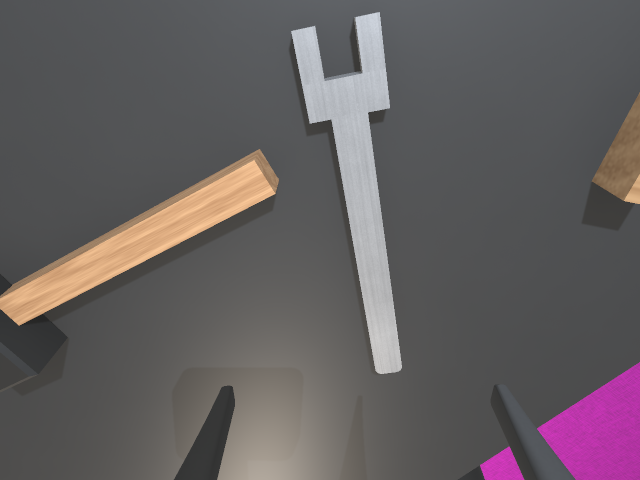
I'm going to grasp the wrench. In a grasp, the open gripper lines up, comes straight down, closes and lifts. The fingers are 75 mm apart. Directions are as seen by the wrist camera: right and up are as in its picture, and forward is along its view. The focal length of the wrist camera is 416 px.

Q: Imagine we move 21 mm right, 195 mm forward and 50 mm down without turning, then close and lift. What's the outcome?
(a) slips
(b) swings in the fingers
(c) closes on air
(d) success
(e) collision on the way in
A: b

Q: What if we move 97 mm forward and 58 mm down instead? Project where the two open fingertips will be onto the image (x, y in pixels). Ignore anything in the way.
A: [272, 435] and [415, 435]

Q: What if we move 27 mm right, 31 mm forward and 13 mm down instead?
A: [324, 399] and [529, 398]

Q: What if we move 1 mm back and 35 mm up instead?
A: [233, 276] and [493, 273]

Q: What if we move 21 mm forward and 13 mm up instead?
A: [246, 335] and [466, 333]
